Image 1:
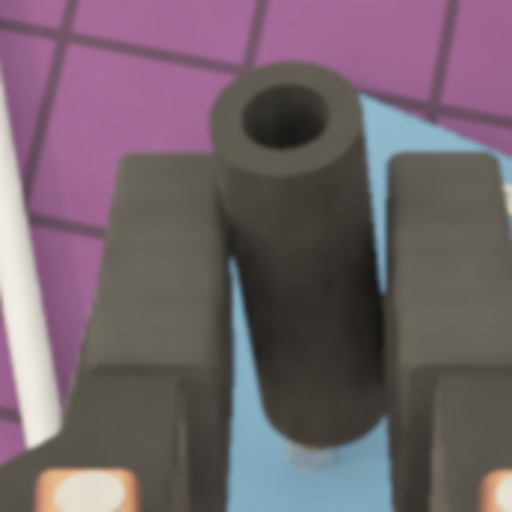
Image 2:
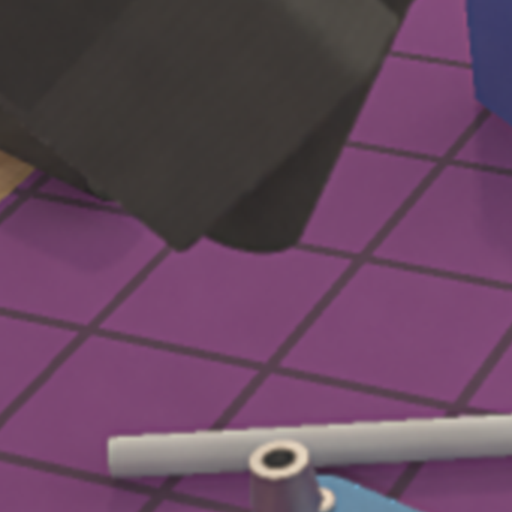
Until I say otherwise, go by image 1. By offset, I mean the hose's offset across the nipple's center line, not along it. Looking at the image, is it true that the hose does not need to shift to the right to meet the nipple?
Yes

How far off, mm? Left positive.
-1.3 mm

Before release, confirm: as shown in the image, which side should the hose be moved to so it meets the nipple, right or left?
Left

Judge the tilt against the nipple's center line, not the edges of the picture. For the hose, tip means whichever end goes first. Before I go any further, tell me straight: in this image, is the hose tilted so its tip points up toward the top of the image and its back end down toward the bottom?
No

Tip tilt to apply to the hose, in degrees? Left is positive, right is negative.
+5°
